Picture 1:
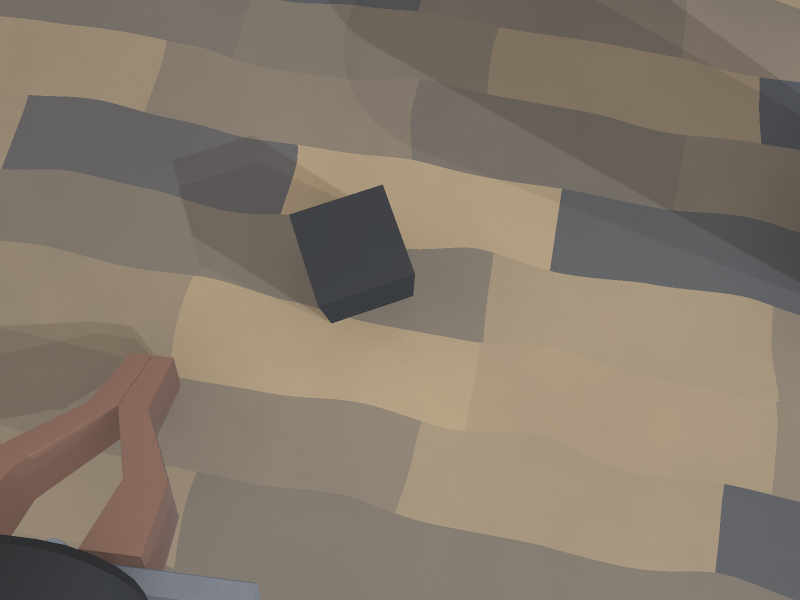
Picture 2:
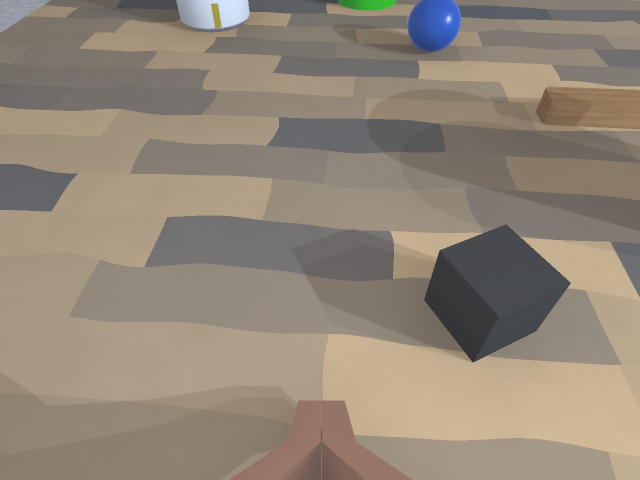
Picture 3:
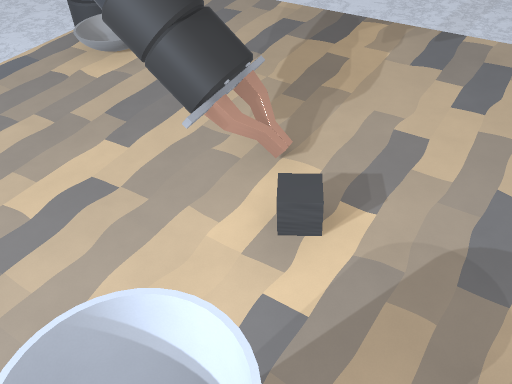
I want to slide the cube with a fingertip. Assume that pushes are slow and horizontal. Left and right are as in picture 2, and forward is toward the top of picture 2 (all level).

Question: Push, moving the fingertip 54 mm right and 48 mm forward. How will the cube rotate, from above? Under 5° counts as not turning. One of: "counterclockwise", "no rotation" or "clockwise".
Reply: clockwise
